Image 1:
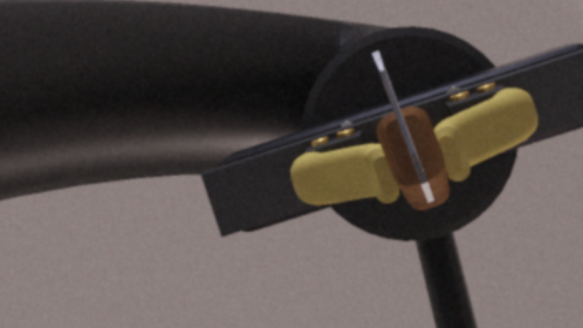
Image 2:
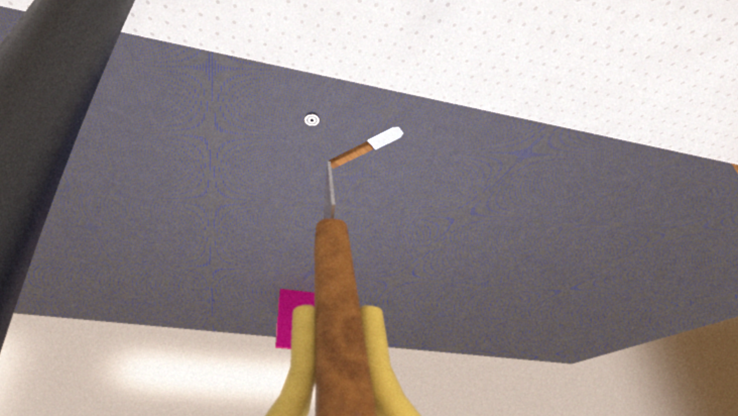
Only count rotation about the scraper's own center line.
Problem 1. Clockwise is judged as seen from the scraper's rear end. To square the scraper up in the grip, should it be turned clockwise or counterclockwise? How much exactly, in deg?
Counterclockwise, 3 degrees
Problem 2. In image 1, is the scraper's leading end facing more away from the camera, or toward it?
Toward
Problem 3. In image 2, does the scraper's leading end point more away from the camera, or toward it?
Away
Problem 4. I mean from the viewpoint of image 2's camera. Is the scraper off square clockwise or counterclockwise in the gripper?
Clockwise
